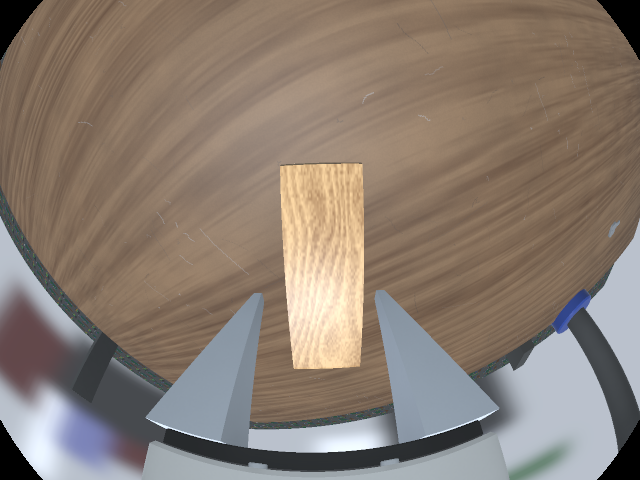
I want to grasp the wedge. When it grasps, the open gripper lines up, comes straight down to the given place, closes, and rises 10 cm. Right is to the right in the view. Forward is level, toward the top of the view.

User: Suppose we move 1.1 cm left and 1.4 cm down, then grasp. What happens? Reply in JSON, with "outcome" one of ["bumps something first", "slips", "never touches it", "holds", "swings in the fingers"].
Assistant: {"outcome": "bumps something first"}
